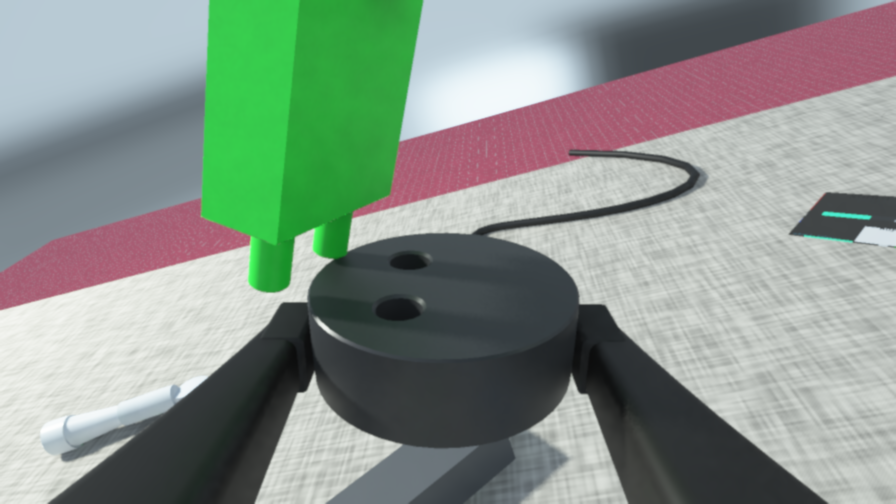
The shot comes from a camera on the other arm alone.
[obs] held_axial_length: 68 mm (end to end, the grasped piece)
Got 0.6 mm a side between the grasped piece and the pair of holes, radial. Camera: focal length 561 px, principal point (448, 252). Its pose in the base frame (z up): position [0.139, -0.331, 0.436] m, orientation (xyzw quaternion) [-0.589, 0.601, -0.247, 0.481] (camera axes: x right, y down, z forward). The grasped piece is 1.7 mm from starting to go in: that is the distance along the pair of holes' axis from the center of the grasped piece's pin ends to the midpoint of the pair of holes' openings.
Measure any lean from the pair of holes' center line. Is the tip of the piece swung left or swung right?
It's swung left.
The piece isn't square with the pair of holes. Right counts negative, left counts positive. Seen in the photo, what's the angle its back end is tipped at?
-11°
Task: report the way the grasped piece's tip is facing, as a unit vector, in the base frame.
[-0.12, 0.46, -0.88]
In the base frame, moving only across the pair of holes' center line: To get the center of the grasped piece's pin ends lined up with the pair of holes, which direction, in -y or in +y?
-y
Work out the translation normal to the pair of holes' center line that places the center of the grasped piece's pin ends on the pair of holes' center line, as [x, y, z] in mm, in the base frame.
[1.1, -18.0, -5.5]
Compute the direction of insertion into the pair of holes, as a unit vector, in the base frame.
[-0.07, 0.29, -0.96]
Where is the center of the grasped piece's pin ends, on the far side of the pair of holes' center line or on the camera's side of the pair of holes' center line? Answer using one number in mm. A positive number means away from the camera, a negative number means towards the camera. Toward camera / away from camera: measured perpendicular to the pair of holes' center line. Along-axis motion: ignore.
+5.2
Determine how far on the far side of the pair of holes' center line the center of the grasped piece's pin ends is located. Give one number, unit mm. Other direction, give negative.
+5.2
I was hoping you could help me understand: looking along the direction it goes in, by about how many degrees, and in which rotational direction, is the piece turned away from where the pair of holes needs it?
20° clockwise
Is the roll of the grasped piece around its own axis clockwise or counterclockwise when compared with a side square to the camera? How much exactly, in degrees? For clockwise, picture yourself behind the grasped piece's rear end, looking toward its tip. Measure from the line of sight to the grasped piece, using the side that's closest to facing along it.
Clockwise, 33°
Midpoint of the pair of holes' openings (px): (405, 281)
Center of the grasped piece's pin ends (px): (301, 267)
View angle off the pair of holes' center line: 63°
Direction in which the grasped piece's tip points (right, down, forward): [-0.20, 0.90, 0.38]
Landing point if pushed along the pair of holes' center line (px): (302, 276)
